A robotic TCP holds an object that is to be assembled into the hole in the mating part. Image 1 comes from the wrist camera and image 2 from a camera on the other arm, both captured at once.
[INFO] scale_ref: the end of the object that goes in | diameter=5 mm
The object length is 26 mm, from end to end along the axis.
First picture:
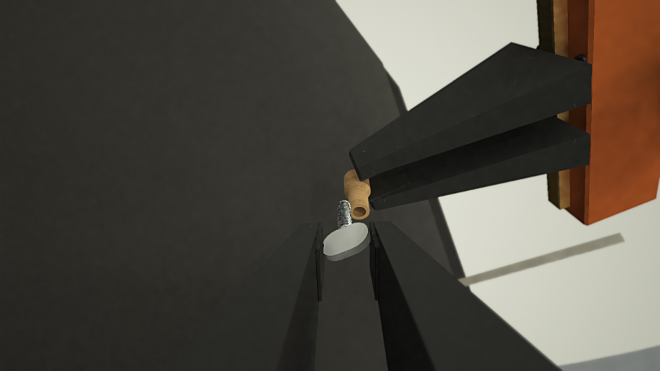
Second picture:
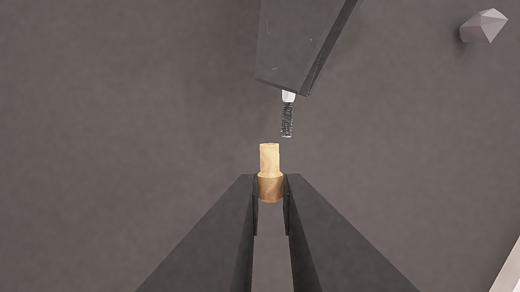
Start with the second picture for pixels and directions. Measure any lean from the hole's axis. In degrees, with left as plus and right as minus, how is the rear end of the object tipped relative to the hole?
-4°

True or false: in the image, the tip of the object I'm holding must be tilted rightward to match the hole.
True

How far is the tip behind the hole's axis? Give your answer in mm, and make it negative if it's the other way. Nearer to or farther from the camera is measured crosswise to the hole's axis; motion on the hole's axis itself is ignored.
4.0

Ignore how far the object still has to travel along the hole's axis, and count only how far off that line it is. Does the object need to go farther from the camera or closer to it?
Closer to the camera, by 4.0 mm.

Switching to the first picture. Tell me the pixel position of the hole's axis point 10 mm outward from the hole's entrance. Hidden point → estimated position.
(360, 229)

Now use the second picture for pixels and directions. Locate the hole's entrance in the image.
(269, 144)

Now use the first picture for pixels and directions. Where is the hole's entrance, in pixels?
(359, 211)

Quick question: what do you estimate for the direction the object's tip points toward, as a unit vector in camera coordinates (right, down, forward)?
[0.00, -0.52, 0.85]

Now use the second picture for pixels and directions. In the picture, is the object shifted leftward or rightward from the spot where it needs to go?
It's shifted rightward.

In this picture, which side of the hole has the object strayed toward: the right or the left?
It has strayed toward the right.

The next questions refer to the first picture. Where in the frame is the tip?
(343, 205)

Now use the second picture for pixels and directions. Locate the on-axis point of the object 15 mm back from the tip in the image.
(287, 101)

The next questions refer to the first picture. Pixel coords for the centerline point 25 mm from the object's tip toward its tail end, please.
(346, 251)

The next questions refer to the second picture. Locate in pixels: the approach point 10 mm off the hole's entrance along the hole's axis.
(268, 120)

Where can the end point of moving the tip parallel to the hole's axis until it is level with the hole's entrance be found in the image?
(286, 142)

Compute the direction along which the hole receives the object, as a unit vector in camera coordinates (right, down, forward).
[0.03, 0.99, 0.11]

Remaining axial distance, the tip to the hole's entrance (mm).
2.7 mm

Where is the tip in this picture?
(286, 136)

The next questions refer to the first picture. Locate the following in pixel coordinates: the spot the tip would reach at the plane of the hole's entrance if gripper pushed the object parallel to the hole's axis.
(343, 201)
